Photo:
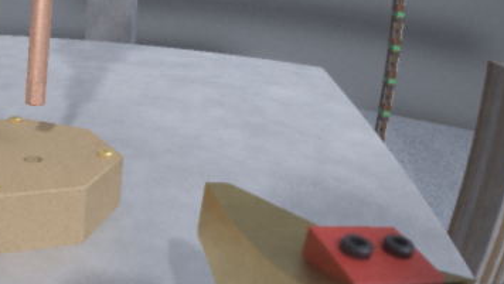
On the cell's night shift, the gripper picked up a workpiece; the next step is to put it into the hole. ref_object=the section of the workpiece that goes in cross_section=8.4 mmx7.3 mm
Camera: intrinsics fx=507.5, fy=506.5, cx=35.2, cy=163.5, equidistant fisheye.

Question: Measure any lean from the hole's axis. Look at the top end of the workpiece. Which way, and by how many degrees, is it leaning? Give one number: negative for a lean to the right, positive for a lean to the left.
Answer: -3°
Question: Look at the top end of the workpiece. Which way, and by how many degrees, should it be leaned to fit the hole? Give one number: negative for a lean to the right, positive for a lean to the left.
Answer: +3°
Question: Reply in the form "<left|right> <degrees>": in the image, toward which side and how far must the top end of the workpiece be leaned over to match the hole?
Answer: left 3
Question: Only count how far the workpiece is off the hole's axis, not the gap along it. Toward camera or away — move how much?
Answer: 15.2 mm toward the camera.
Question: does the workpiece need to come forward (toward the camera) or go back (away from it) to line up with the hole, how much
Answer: forward, 15.2 mm
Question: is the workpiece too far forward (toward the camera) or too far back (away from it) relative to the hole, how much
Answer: too far back, 15.2 mm
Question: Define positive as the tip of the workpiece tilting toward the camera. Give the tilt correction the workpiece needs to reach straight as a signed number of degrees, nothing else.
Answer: -6
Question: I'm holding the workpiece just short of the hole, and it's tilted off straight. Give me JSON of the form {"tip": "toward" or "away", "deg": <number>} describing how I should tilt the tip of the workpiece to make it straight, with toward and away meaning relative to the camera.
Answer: {"tip": "away", "deg": 6}
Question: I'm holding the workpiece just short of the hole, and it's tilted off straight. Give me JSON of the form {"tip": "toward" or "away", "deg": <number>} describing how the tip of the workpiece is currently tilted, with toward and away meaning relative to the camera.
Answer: {"tip": "toward", "deg": 6}
